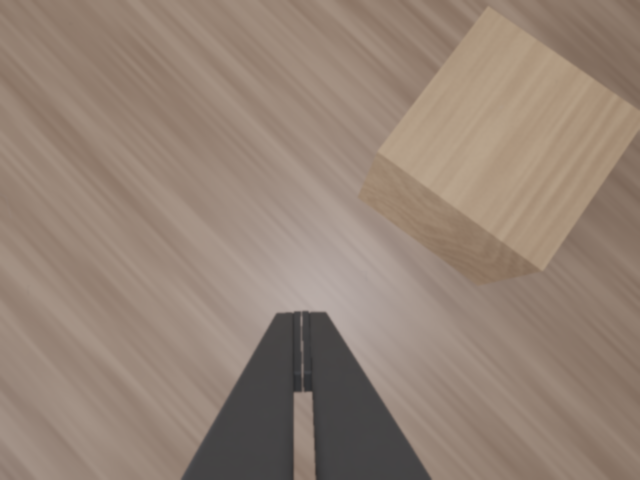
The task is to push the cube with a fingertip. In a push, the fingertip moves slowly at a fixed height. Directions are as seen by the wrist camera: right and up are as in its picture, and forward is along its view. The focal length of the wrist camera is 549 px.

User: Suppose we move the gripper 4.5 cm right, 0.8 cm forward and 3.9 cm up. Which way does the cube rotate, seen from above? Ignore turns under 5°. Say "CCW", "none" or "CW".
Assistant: none

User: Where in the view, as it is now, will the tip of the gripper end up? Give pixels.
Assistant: [448, 189]
